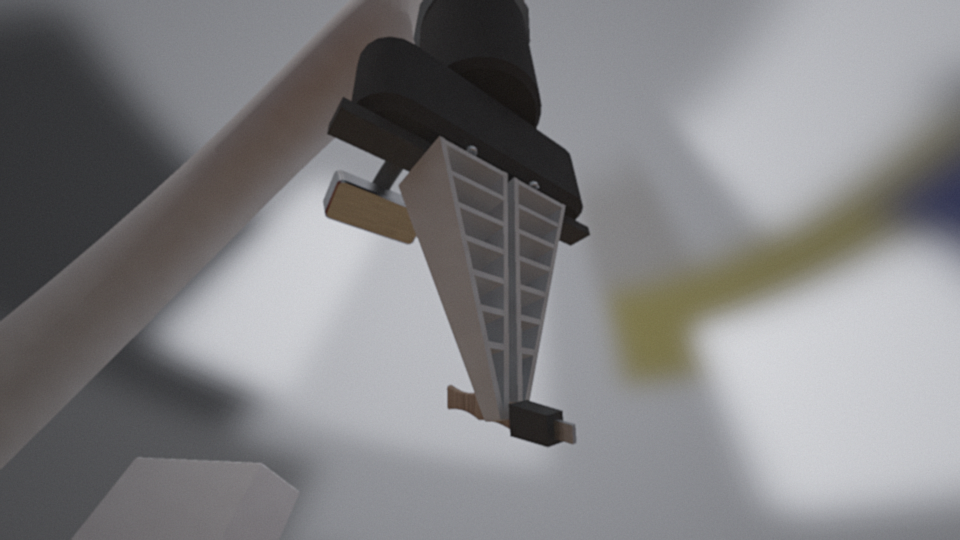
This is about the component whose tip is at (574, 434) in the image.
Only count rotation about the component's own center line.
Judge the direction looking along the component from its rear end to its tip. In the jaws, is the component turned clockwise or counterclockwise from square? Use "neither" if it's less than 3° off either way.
clockwise
